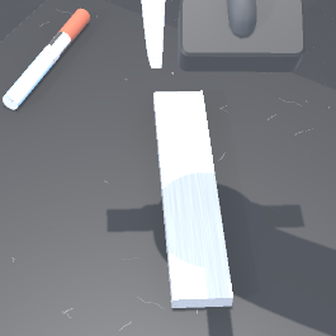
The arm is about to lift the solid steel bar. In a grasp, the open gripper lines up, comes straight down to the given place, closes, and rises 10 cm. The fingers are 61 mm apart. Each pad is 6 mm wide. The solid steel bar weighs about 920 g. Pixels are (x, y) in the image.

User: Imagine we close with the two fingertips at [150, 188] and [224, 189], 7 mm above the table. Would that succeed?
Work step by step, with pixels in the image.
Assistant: Way in: clear.
The fingers overlap it by 5 mm from their tips.
Width at the pads: 44 mm
Once gripped, the pads press on it head-on.
Weight: about 920 g
Center of mass: [188, 188], 2 mm horizontally from the middle of where it's gripped
The pads can hold that.
Answer: Yes
